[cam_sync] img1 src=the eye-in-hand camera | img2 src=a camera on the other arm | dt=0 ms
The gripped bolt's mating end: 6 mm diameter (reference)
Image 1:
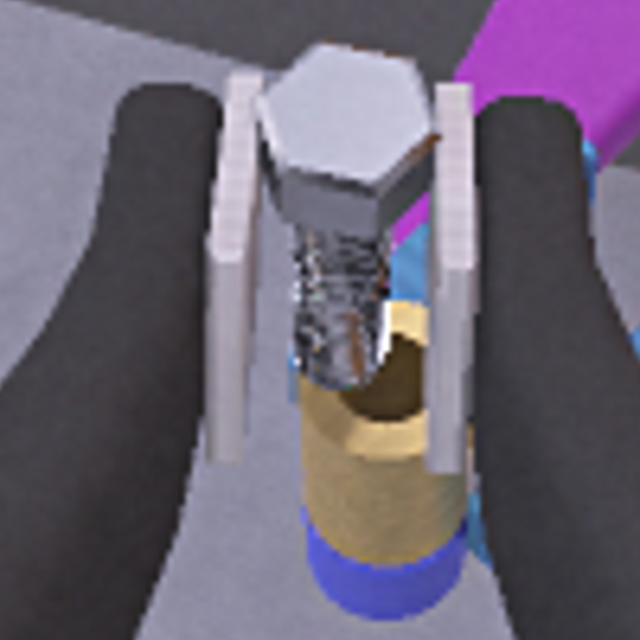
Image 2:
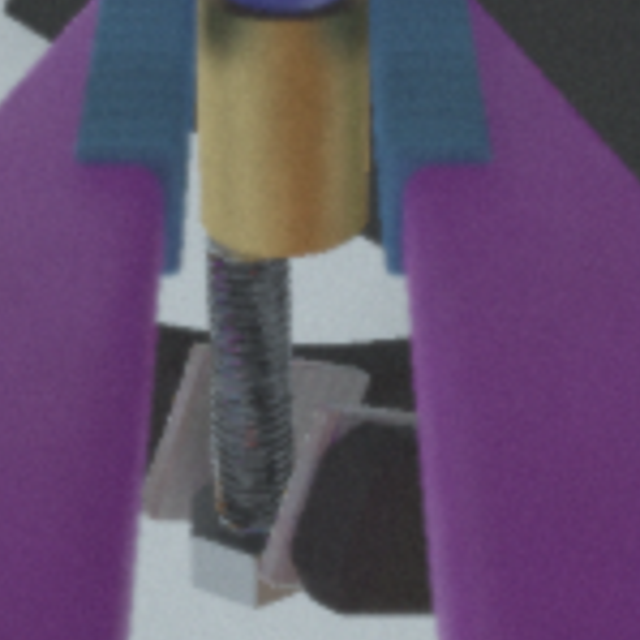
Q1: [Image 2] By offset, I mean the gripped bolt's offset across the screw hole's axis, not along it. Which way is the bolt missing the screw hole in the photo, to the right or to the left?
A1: It's missing it to the left.
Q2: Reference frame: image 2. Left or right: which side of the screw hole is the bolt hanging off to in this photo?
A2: left
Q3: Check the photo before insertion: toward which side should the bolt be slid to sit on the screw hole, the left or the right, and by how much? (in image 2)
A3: The right, 2.5 mm
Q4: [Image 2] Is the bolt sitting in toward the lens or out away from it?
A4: out
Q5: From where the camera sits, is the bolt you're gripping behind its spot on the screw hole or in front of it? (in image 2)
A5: Behind
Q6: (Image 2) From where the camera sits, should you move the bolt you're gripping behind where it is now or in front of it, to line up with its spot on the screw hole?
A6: In front
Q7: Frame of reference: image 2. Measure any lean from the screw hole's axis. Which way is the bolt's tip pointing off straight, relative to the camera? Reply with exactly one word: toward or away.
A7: away
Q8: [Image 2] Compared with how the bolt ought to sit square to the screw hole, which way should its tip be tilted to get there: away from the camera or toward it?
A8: Toward it
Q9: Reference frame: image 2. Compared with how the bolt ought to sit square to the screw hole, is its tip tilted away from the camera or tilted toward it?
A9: Away from the camera
